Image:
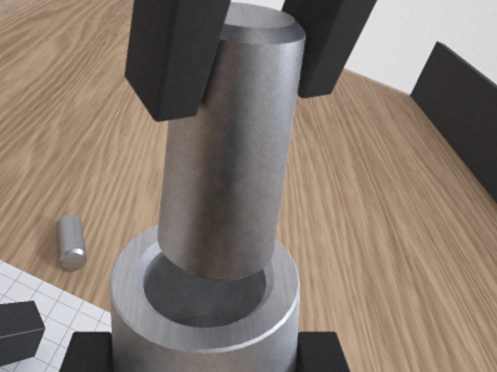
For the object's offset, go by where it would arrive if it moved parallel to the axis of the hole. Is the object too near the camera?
Yes
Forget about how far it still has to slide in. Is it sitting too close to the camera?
Yes
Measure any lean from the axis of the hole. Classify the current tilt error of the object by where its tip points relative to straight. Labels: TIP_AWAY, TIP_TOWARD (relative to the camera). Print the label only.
TIP_TOWARD
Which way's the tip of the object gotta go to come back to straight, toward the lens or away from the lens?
Away
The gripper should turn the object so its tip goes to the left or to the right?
So the tip goes to the right.
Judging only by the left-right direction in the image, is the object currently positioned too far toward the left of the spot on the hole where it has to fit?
No
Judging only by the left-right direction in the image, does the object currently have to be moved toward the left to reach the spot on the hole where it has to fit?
Yes
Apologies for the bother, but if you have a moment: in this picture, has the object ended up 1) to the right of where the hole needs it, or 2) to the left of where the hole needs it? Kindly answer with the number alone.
1
